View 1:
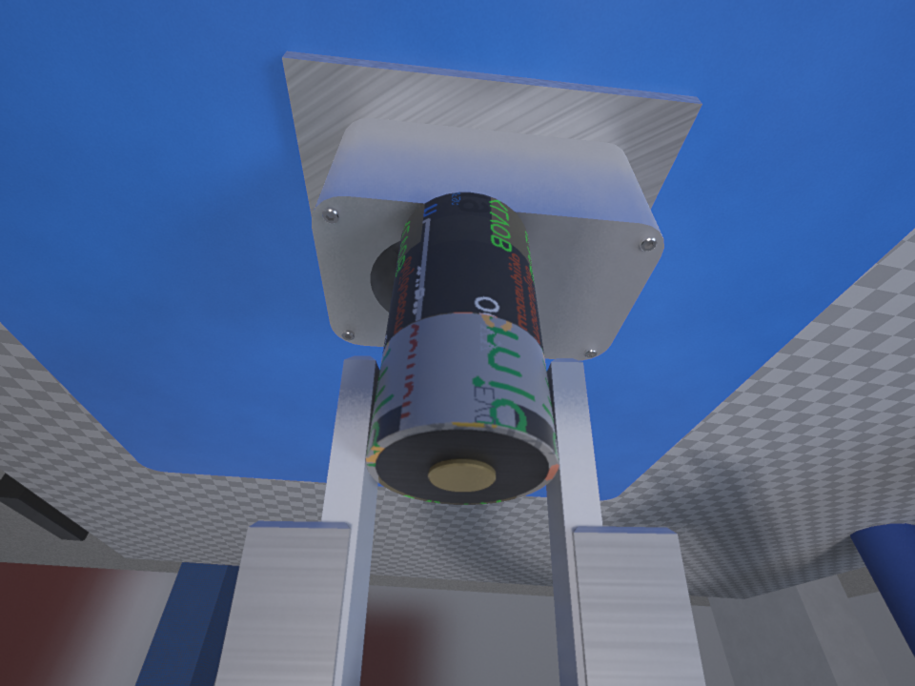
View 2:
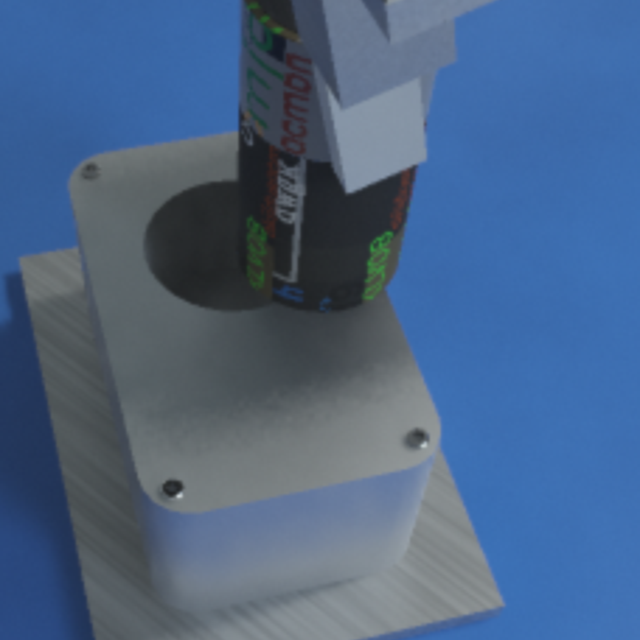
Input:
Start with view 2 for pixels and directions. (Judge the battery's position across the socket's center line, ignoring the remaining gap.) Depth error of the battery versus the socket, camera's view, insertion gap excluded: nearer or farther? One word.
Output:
nearer
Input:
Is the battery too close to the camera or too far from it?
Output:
Too close
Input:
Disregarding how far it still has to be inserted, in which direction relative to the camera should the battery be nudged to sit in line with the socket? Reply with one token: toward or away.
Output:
away
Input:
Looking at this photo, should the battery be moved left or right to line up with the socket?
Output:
It should be moved left.
